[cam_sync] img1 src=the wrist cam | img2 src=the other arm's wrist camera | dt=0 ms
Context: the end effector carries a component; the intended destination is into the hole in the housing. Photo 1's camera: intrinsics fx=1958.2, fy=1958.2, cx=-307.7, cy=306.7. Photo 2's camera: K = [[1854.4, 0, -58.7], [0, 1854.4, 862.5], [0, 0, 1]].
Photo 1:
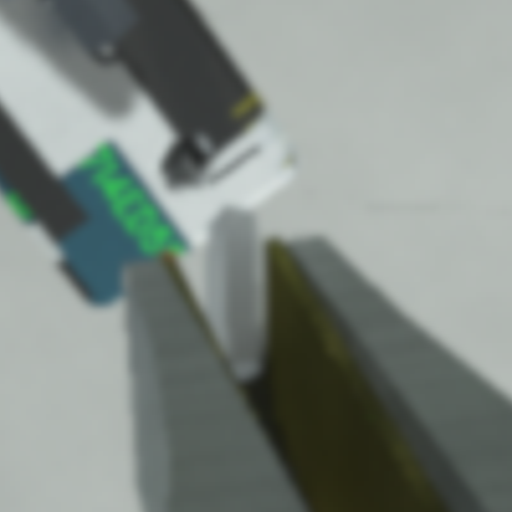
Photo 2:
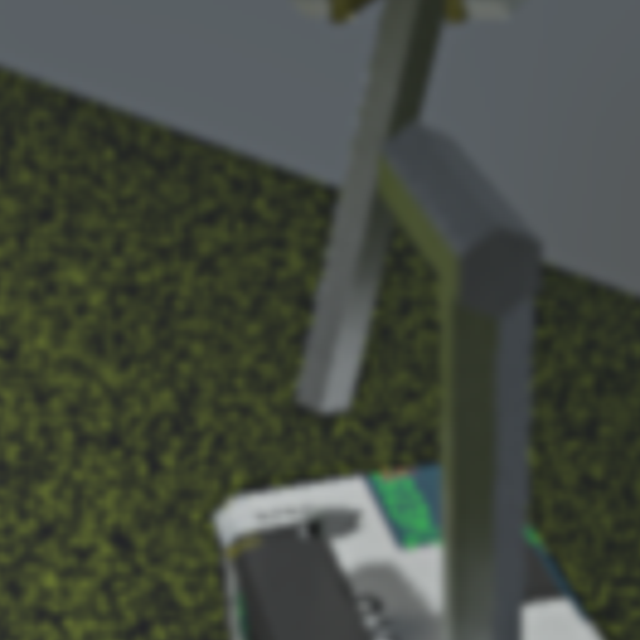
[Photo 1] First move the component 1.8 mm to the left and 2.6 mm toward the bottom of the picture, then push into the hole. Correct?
Not yet. That move goes the wrong way. Swing the component's tail end 17° to the right and 5° toward the bottom of the picture, pivoting on its tip. Twist it 15° anticlockwise, as seen from its tail end. Shift the component 1.8 mm to the left and 2.6 mm toward the top of the picture. Then slide it straight in.
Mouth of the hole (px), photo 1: (185, 163)
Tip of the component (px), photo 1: (234, 228)
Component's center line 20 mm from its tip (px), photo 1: (235, 302)
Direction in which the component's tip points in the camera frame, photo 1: [0.25, -0.31, 0.92]
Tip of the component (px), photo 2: (322, 397)
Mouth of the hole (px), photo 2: (332, 522)
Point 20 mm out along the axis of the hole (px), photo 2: (322, 272)
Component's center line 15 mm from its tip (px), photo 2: (364, 222)
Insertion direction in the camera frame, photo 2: [0.16, 0.78, 0.60]
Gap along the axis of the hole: 9.0 mm
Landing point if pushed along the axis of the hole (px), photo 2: (327, 503)
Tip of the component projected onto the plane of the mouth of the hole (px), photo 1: (202, 191)

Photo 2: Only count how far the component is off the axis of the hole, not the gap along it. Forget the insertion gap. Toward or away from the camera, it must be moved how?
Toward the camera
